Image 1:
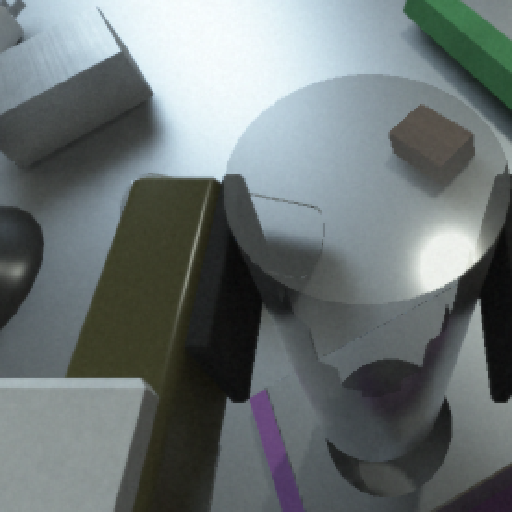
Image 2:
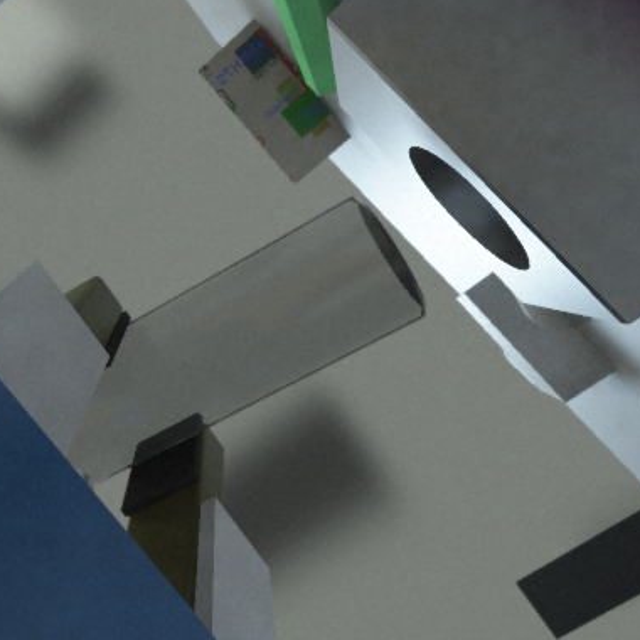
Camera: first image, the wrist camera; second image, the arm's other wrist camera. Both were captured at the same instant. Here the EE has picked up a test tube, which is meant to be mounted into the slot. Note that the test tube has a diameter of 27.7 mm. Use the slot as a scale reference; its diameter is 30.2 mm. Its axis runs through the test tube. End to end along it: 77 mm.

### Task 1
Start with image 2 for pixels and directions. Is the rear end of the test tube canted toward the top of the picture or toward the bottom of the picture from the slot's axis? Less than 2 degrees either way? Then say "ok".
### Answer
up

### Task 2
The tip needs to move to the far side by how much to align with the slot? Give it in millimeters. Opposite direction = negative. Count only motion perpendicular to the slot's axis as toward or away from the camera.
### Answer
-2.8

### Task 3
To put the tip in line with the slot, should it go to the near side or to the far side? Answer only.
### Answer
near side

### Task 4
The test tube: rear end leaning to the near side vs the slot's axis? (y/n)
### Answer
yes
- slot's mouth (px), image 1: (387, 423)
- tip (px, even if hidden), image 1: (376, 391)
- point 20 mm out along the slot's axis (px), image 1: (371, 402)
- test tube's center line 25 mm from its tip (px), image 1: (375, 351)
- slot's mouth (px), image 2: (464, 207)
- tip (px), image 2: (390, 253)
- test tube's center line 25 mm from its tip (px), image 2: (280, 312)
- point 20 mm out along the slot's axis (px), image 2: (378, 273)
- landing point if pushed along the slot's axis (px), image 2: (455, 202)
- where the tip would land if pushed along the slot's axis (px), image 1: (388, 408)
